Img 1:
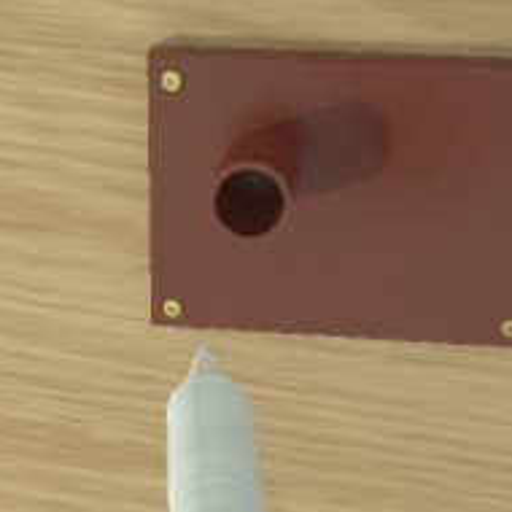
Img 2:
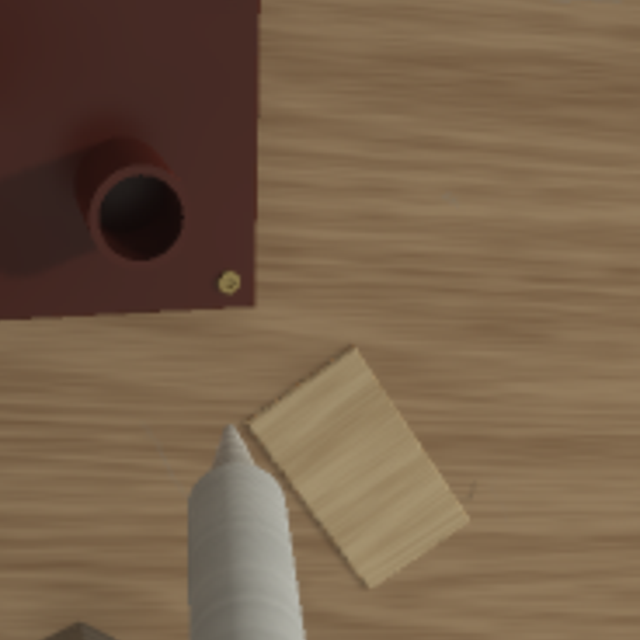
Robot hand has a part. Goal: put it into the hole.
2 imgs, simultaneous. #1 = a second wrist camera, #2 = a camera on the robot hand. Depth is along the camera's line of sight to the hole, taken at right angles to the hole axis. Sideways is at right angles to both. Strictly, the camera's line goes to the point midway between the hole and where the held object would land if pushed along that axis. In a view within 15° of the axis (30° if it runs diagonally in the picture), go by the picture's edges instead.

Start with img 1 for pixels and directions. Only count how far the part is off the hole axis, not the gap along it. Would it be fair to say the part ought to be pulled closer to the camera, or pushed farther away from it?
pushed
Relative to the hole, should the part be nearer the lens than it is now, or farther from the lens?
Farther
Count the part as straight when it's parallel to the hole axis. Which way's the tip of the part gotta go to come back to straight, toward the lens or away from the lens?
Toward
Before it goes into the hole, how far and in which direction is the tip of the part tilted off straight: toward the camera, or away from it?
5° away from the camera
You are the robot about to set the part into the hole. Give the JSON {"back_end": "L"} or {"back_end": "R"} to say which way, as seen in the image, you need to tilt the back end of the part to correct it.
{"back_end": "L"}
